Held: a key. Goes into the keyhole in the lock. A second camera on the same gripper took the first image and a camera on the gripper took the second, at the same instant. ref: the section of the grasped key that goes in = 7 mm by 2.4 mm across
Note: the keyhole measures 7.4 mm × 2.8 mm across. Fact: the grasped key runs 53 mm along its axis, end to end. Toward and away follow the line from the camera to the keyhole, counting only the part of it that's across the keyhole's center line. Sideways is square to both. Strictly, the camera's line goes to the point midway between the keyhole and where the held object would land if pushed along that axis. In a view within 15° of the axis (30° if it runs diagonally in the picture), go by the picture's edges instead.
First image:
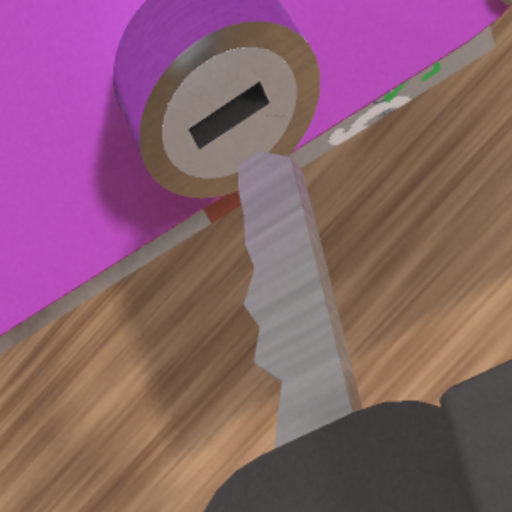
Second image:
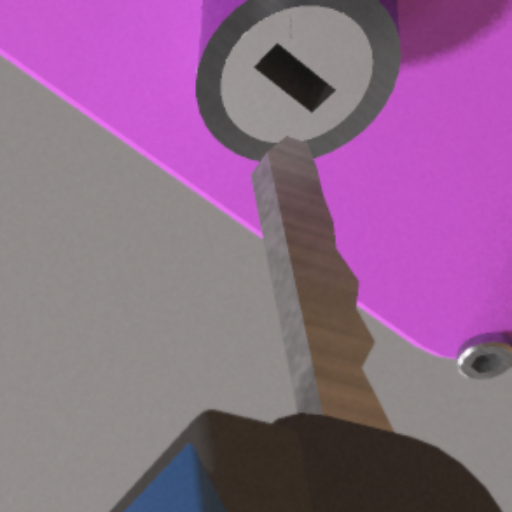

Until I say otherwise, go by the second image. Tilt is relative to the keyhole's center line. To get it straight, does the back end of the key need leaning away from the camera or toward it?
Toward the camera
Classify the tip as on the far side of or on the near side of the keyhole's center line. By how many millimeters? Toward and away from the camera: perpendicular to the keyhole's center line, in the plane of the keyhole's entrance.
far side, 0.5 mm
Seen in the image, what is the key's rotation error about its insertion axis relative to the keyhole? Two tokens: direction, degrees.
anticlockwise 10.8
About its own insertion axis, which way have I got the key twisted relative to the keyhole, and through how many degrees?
Counterclockwise, through 10.8 degrees.
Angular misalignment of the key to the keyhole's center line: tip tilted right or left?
left
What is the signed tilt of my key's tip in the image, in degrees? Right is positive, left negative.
-9.0°
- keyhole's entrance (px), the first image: [228, 116]
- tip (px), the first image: [255, 166]
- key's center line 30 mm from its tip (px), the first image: [314, 432]
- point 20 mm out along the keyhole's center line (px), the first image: [295, 239]
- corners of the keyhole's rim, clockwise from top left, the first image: [187, 128], [259, 80], [269, 103], [199, 149]
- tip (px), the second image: [288, 150]
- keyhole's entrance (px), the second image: [294, 78]
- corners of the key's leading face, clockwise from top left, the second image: [286, 135], [307, 142], [289, 165], [269, 158]
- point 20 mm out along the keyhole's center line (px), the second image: [292, 227]
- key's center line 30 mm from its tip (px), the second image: [350, 428]
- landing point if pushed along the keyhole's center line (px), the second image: [289, 84]
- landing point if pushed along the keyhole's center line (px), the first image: [225, 111]
